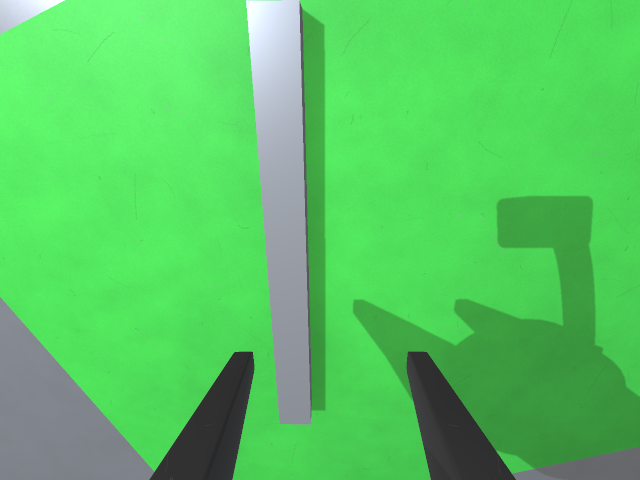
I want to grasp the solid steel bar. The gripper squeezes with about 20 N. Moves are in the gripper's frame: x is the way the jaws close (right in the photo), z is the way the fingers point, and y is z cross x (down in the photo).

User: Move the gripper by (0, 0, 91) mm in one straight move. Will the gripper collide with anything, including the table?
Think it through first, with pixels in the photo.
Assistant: Path of the gripper's tip: (330, 359) to (328, 243)
Height above the table: 88 mm to -3 mm
After 70 mm, a finger hits the solid steel bar at (270, 256).
Answer: Yes.
